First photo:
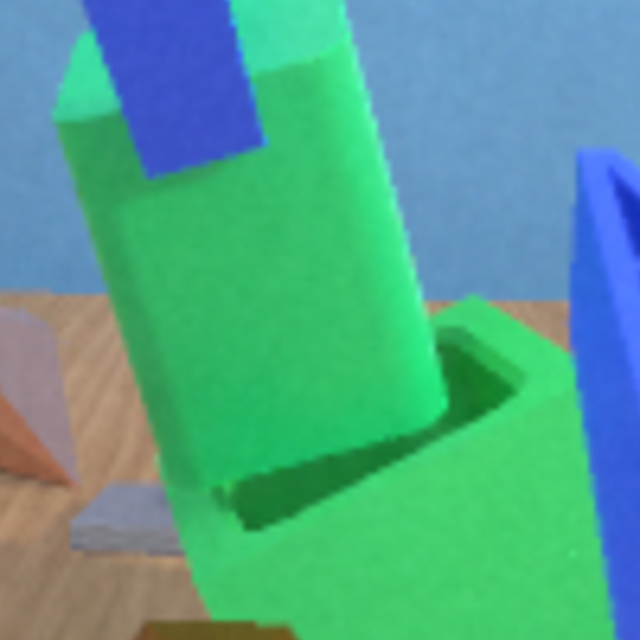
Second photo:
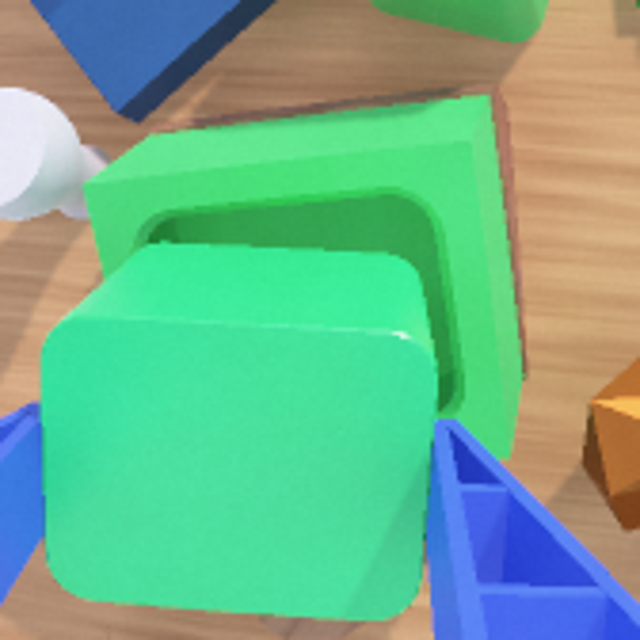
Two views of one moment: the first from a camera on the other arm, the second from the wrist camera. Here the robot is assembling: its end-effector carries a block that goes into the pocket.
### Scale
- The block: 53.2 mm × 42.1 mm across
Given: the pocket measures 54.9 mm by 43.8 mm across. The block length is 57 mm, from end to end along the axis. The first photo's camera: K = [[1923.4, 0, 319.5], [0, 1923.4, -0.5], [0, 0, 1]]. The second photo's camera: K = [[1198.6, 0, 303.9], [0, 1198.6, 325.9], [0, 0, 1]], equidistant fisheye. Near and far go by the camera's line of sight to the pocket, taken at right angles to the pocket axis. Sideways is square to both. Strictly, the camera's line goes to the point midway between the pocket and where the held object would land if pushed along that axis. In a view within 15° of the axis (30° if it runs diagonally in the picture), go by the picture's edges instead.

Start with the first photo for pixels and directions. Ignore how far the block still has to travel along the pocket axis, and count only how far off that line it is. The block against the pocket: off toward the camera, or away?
away

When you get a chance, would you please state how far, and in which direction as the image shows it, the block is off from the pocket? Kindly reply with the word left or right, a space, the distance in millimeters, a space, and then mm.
left 5 mm

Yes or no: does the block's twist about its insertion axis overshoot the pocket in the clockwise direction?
Yes

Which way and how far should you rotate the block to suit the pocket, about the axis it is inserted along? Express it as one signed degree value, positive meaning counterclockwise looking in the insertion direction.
+11°

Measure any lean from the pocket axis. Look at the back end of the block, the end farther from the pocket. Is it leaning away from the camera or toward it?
Toward it

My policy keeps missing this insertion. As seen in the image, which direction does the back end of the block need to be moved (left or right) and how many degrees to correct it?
Left, 9 degrees

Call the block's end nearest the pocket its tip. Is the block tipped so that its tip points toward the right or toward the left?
Its tip points toward the left.

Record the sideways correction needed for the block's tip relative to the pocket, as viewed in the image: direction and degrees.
Right, 9°
